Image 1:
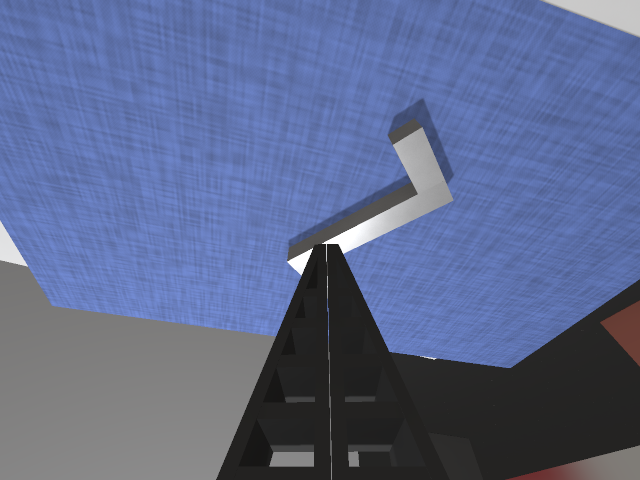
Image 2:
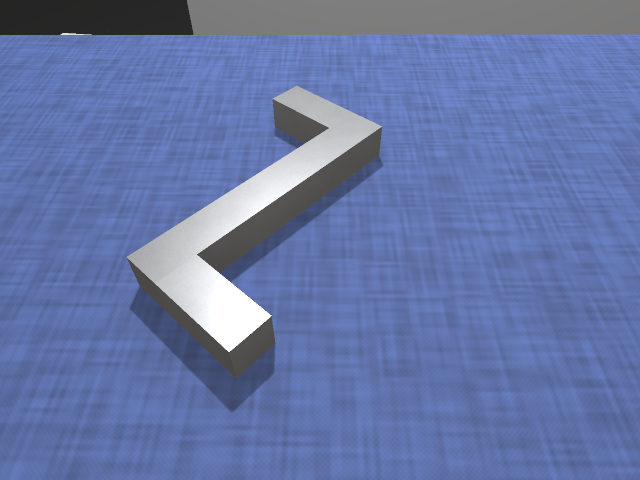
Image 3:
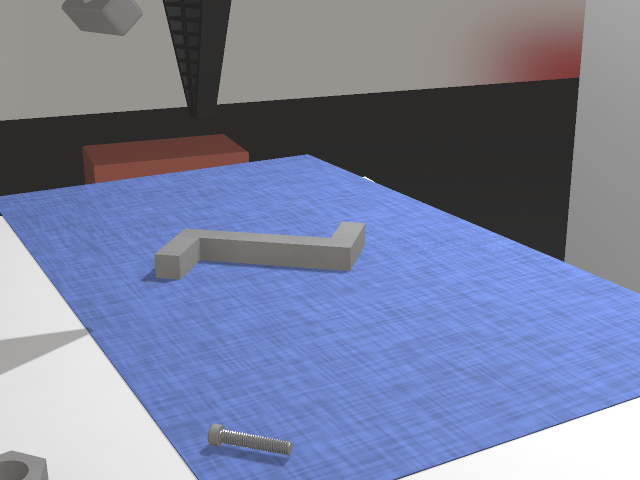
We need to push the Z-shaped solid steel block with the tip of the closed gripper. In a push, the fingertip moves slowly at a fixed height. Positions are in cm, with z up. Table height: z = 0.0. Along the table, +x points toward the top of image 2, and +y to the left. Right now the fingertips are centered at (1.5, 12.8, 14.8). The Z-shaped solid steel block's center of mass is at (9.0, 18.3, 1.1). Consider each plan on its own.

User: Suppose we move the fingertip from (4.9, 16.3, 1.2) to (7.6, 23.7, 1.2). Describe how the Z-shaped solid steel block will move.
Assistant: It slides, and turns clockwise by about 25° (seen from above).

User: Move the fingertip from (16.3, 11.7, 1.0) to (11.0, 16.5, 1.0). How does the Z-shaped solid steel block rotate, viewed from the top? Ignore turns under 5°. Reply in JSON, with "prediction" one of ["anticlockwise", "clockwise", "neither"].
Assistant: {"prediction": "neither"}

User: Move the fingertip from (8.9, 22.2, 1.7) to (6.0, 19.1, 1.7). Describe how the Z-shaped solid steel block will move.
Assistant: It slides, and turns counterclockwise by about 20° (seen from above).

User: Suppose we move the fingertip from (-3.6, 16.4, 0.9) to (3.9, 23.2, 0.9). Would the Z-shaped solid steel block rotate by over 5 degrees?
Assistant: Yes

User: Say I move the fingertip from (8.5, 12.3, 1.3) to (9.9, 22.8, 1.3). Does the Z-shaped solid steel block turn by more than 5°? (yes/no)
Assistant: yes

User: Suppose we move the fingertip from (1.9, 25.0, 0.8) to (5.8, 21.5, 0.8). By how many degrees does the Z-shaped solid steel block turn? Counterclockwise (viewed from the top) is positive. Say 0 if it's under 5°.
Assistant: 0

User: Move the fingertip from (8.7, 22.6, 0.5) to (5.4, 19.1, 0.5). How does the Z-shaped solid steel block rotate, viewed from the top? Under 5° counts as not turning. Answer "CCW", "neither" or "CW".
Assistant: CCW

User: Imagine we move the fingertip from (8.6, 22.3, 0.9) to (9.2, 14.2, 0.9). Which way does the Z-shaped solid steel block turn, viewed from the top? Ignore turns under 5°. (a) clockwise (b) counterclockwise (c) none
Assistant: b

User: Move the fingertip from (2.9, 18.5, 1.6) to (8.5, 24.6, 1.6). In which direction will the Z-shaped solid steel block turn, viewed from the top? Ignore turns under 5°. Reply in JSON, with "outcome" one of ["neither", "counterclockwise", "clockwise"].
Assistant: {"outcome": "clockwise"}

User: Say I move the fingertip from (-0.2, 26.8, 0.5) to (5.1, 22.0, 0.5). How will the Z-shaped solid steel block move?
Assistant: It slides along with almost no turn.
